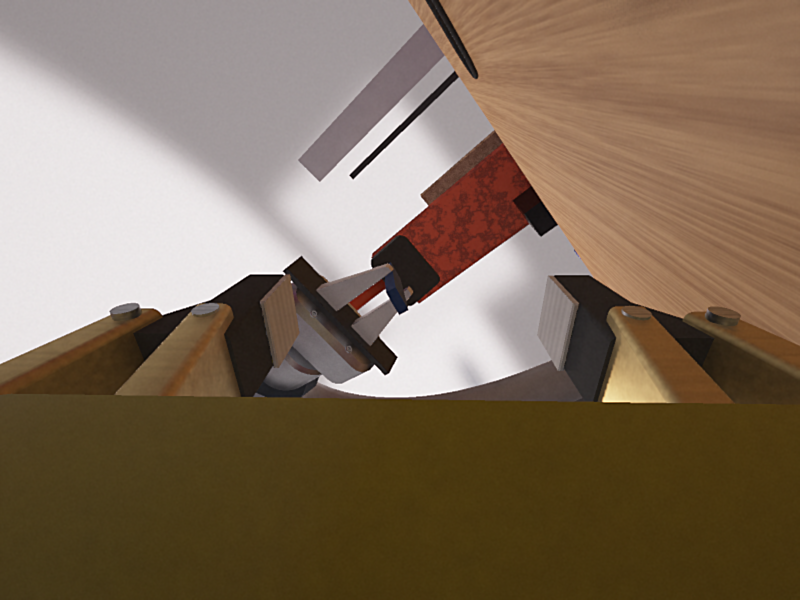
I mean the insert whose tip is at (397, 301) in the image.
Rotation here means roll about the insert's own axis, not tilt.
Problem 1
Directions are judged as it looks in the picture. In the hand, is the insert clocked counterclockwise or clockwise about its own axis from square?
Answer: Clockwise
